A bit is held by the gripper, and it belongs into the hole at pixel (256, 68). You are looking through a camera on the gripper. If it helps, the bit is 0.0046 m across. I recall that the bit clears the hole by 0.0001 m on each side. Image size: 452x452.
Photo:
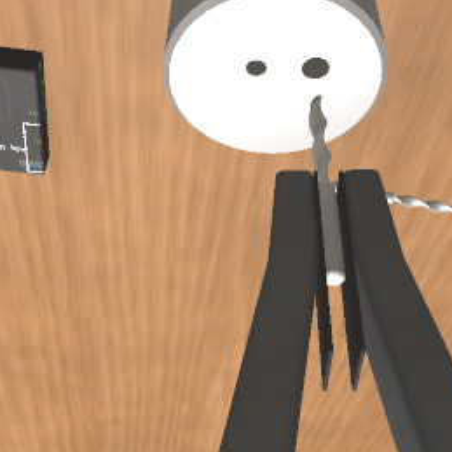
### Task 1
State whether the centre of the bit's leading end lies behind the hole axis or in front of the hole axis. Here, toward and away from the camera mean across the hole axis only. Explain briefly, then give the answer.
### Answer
Leading end at [315, 101], hole at [256, 68]
Gap along the axis ≈ 1.3 mm
Pushed straight in, it lands at [315, 97]
Its miss has a component of 32.8 px away from the viewer
Scale that way ≈ 3.05 px/mm
Offset = 32.8 / 3.05 = 10.8 mm
Final answer: behind

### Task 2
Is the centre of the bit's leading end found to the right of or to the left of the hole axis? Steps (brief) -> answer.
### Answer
Leading end at [315, 101], hole at [256, 68]
Gap along the axis ≈ 1.3 mm
Pushed straight in, it lands at [315, 97]
Its miss has a component of 57.6 px to the right
Scale that way ≈ 4.06 px/mm
Offset = 57.6 / 4.06 = 14.2 mm
Final answer: right

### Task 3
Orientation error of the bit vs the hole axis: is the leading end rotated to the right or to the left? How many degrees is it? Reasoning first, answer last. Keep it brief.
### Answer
Leading end at [315, 101]
50 mm back along its center line: [332, 264]
If it were straight, that would be at [332, 270]
The difference has a component of 0.4 px to the left
At about 5.04 px/mm, that's 0.4 / 5.04 = 0.1 mm
Its rear end leans asin(0.1 / 50) = 0° that way
Final answer: 0 degrees

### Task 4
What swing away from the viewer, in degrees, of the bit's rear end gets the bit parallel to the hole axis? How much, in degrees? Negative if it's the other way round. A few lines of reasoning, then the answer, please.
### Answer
If it were straight, the bit would be seen about 43° from end-on
It's seen about 40° from end-on
Its rear end leans 43 - 40 = 3° toward the viewer, so its leading end points away from the viewer
Final answer: 3

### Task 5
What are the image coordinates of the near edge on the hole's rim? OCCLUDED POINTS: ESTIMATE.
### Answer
[255, 60]

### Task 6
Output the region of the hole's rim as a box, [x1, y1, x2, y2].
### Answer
[246, 60, 266, 75]

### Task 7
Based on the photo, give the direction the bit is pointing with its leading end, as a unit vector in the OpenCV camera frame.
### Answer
[0.01, -0.70, 0.72]

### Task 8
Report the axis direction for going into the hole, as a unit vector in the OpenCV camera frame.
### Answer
[0.00, -0.73, 0.68]
